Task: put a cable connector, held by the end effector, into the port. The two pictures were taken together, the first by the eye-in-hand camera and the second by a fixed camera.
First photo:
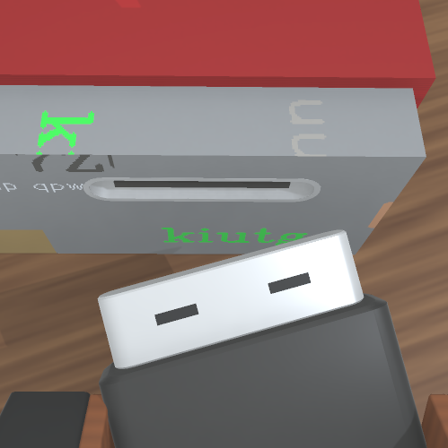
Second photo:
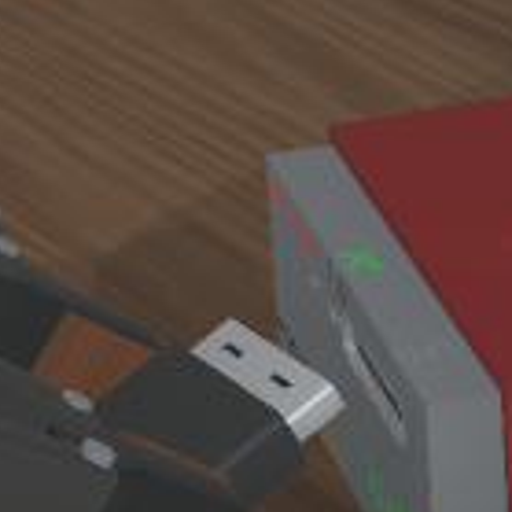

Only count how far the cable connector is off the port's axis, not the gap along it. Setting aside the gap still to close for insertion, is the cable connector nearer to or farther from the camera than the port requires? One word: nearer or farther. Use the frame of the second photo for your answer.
nearer
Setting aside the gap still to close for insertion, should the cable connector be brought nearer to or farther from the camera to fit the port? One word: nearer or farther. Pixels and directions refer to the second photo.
farther
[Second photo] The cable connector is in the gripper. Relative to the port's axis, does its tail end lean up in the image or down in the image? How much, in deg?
28.6° down
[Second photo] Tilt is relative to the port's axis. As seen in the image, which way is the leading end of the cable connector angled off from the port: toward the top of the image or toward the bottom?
top
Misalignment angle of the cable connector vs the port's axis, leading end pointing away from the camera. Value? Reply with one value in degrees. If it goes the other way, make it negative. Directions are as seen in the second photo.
+2.7
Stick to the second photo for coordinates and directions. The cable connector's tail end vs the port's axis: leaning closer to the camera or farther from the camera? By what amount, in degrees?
2.7° closer
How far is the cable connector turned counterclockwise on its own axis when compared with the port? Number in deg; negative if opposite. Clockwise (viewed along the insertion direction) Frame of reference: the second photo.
+0.8
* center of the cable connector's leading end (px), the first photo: (222, 262)
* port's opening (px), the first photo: (202, 190)
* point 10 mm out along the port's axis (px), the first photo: (202, 254)
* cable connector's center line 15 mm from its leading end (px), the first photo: (253, 378)
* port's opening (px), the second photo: (372, 380)
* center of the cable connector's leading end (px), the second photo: (286, 361)
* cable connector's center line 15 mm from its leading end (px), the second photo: (208, 425)
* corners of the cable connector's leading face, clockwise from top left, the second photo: (226, 313), (332, 382), (349, 410), (242, 340)
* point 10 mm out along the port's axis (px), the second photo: (307, 391)
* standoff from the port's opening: 1.34 cm
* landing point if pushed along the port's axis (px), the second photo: (374, 346)
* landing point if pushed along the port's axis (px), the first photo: (221, 168)
